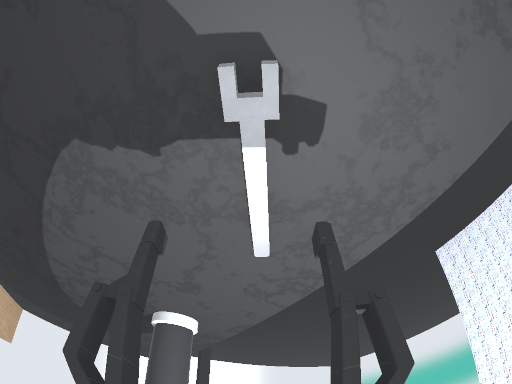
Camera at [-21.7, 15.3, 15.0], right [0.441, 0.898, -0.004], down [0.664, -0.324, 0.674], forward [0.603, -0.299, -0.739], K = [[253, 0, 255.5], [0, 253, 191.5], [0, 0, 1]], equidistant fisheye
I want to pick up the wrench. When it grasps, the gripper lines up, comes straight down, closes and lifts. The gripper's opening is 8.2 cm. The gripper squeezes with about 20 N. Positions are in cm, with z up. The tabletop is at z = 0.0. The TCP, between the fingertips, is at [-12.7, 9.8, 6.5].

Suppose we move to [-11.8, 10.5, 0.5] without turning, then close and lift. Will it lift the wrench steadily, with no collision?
Yes.

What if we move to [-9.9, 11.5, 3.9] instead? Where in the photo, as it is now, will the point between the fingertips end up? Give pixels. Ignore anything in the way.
[283, 217]

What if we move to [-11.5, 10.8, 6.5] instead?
[265, 238]
